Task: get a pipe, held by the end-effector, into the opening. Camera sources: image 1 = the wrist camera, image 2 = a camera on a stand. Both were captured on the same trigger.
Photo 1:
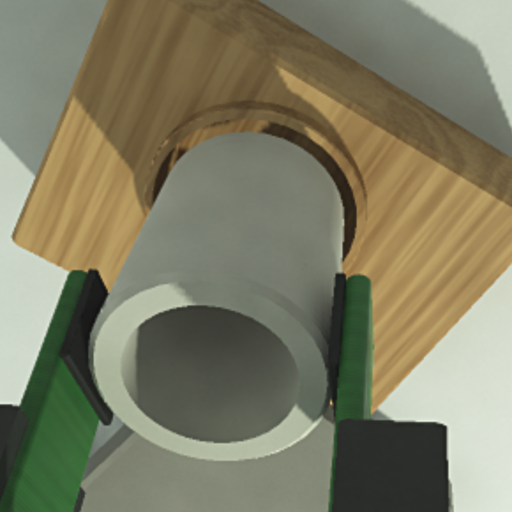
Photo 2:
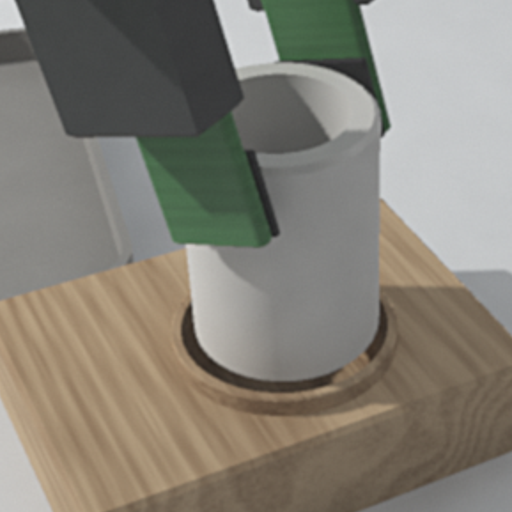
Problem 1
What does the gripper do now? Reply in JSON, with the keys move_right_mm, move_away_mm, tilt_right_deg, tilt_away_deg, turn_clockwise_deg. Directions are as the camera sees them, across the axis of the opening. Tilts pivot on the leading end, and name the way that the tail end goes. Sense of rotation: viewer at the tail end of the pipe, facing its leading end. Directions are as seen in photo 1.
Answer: {"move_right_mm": 0.2, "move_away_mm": 0.6, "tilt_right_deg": -2, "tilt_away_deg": 1, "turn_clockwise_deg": 0}
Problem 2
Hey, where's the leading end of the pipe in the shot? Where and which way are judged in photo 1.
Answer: (252, 218)
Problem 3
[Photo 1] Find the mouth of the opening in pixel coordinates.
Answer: (253, 216)
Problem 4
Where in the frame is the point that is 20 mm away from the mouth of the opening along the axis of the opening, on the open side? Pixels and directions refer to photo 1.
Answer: (237, 266)
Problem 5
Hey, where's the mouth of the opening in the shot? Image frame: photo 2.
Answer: (285, 323)
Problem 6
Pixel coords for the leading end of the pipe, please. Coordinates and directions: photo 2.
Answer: (287, 317)
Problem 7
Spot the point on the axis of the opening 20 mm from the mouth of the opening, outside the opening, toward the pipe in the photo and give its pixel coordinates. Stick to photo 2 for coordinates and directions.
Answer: (282, 248)
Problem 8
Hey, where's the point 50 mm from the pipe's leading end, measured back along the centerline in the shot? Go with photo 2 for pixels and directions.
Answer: (277, 120)
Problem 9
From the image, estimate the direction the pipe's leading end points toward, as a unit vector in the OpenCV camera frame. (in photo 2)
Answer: [-0.03, 0.77, 0.63]
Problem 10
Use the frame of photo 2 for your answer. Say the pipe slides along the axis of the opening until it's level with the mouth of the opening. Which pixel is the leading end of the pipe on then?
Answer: (287, 324)
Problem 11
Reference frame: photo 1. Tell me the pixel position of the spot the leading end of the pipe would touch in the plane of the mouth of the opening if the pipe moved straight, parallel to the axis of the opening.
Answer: (253, 213)
